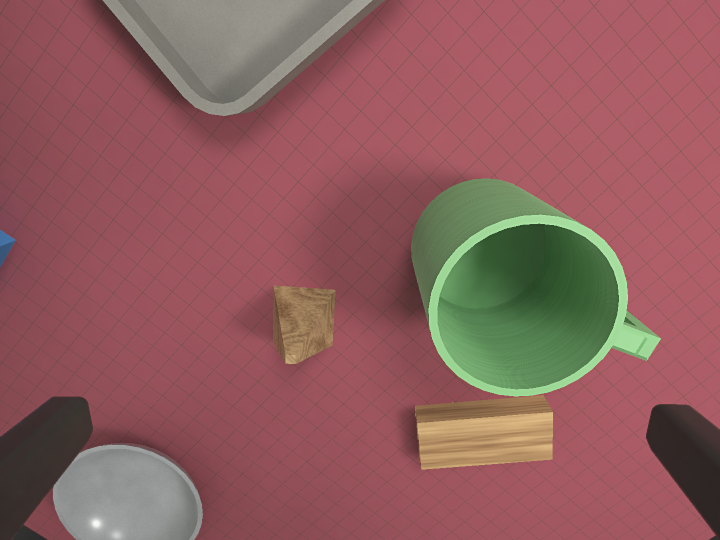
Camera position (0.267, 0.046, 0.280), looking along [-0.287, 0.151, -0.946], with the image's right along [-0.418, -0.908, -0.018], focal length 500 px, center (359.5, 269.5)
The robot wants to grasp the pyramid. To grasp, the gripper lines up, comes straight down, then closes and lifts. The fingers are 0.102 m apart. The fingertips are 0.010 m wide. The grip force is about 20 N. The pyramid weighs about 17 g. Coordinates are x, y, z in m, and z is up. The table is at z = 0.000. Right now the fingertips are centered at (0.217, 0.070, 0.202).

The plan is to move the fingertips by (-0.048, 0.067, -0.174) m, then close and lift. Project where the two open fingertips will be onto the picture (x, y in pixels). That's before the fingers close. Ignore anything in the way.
(204, 337) and (386, 339)

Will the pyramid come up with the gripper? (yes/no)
yes

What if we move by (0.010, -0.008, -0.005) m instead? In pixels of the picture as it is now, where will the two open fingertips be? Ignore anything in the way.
(107, 344) and (664, 350)

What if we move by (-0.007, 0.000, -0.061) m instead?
(208, 312) and (547, 315)

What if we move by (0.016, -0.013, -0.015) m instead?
(139, 283) and (654, 288)

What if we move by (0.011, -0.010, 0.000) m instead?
(99, 346) and (688, 353)
